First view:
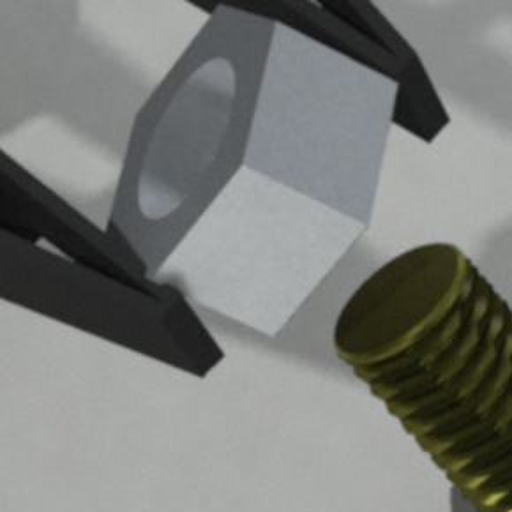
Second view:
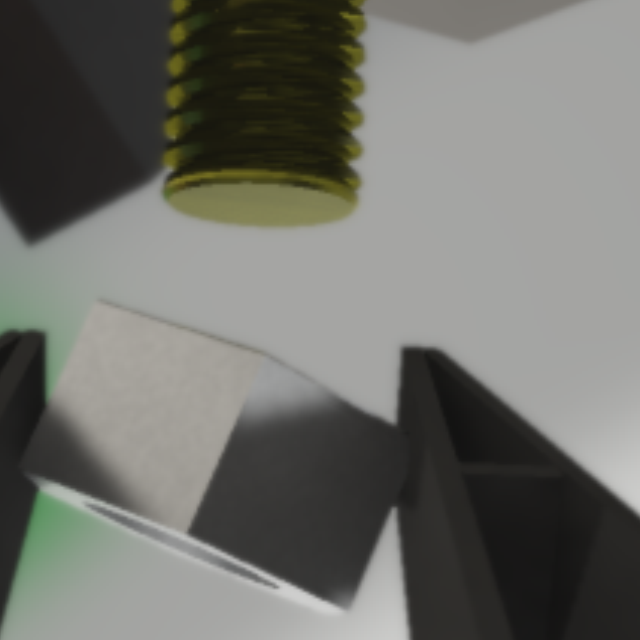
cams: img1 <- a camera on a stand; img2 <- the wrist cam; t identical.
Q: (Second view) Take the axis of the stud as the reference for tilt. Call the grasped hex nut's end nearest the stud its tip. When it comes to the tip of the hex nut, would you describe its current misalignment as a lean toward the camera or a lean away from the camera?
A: Away
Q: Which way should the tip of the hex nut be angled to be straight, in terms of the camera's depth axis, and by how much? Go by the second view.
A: Toward the camera, 2°
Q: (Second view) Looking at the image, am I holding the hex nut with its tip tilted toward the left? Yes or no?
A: No
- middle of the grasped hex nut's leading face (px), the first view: (307,197)
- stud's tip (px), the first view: (395,298)
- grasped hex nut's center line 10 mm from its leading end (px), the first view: (218,154)
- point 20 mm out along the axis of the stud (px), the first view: (267,151)
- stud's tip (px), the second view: (260,206)
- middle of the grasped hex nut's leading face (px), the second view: (253,382)
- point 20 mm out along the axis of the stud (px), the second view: (249,462)
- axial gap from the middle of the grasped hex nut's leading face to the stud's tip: 13.9 mm
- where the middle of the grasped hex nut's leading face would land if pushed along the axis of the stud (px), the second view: (261,206)
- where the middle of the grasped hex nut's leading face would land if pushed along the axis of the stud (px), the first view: (394,297)
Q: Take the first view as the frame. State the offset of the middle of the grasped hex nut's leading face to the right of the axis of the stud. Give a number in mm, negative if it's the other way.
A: 0.0
